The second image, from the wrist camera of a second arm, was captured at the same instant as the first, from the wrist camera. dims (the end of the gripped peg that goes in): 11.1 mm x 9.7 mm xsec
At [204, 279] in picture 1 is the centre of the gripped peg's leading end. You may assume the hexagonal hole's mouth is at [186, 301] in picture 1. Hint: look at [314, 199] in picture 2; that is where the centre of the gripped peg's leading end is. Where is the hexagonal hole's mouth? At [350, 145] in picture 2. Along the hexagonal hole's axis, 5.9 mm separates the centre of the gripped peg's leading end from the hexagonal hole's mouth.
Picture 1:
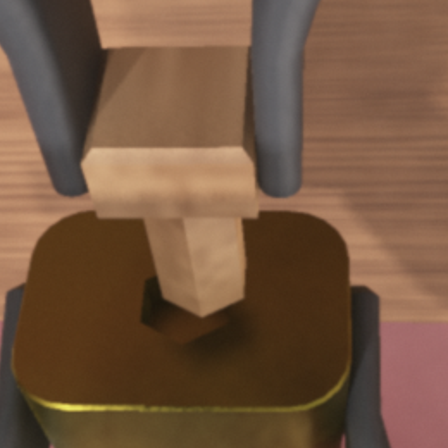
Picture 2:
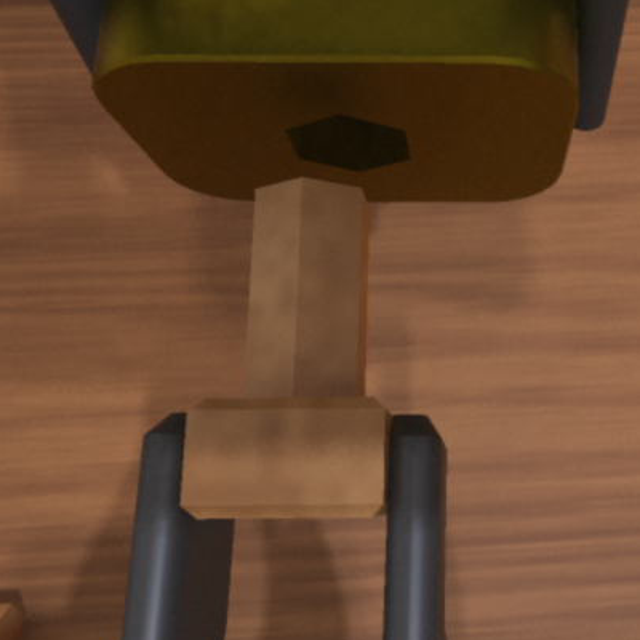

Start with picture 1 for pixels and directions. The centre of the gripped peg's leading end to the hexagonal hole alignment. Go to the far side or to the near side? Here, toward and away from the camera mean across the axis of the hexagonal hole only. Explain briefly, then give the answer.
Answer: Picture 1: tip at [204, 279], hexagonal hole at [186, 301]
Picture 2: tip at [314, 199], hexagonal hole at [350, 145]
Let g be the gap along the axis, d the offset away from picture 1's camera, and s the offset to the right in picture 1
s ≈ 2.8 mm
In picture 1 it looks 2.2 mm out along the axis: 0.57 g + 0.82 d - 0.02 s = 2.2
In picture 2 it looks 5.2 mm out along the axis: 0.91 g + 0.39 d + 0.16 s = 5.2
Solving: g = 5.8 mm, d = -1.3 mm
Final answer: far side
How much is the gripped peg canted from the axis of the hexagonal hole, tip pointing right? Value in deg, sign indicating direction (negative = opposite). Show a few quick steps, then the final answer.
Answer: Tip at [204, 279]
20 mm back along its center line: [184, 161]
If it were straight, that would be at [187, 164]
The difference has a component of 2.3 px left
At about 9.83 px/mm, that's 2.3 / 9.83 = 0.2 mm
Its tail end leans asin(0.2 / 20) = 1° that way, so its tip points right
Final answer: 1
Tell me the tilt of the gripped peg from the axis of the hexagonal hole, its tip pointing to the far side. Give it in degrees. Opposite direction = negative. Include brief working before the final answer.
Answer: If it were straight, the gripped peg would be seen about 36° from end-on
It's seen about 37° from end-on
Its tail end leans 37 - 36 = 1° to the far side, so its tip points to the near side
Final answer: -1
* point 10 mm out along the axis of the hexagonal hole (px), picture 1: [176, 253]
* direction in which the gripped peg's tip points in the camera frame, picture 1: [0.03, 0.51, 0.86]
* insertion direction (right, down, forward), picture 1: [0.01, 0.50, 0.87]
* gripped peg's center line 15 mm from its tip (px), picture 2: [308, 357]
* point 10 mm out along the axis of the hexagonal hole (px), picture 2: [345, 243]
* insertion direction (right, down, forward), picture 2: [0.01, -0.97, 0.26]
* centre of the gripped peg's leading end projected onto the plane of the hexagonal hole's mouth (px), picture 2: [318, 142]
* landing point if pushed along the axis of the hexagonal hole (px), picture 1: [209, 306]
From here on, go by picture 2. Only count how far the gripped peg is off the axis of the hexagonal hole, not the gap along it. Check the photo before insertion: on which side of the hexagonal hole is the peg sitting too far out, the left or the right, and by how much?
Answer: The left, 3.1 mm
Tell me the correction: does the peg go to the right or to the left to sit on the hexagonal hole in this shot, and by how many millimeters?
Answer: To the right, 3.1 millimeters
